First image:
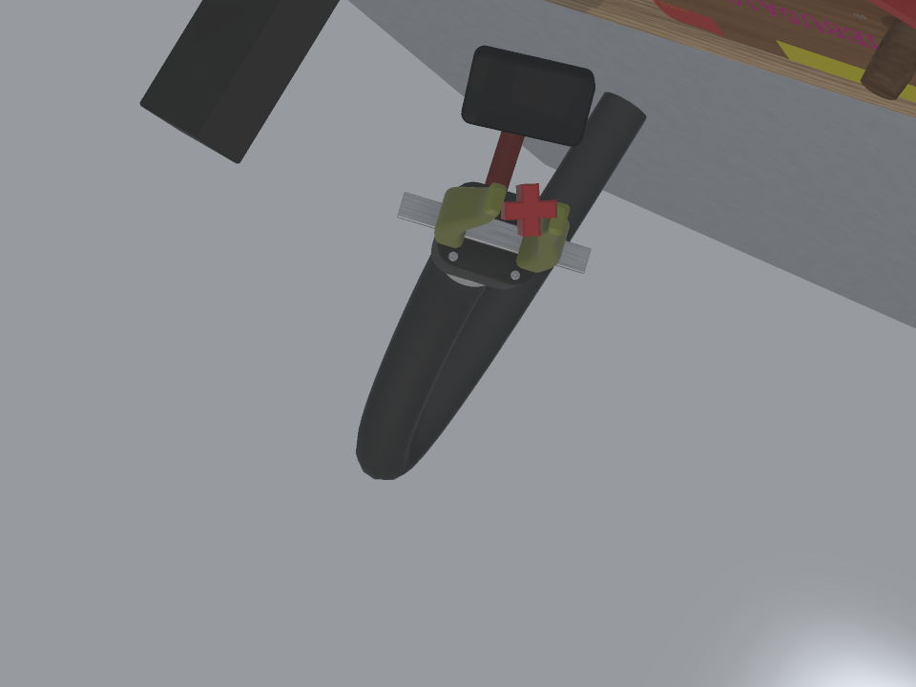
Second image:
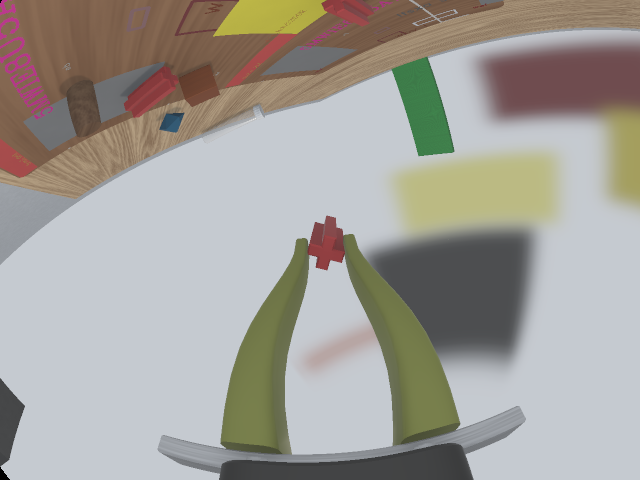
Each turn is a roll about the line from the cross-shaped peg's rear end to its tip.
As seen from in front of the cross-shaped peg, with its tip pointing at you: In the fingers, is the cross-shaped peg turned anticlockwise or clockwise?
anticlockwise
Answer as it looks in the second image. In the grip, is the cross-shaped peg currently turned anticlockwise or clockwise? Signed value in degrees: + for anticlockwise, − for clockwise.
-19.2
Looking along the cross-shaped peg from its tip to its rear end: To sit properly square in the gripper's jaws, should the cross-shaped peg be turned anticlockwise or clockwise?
clockwise
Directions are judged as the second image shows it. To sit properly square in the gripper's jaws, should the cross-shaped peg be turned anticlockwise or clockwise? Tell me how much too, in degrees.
19.2° anticlockwise
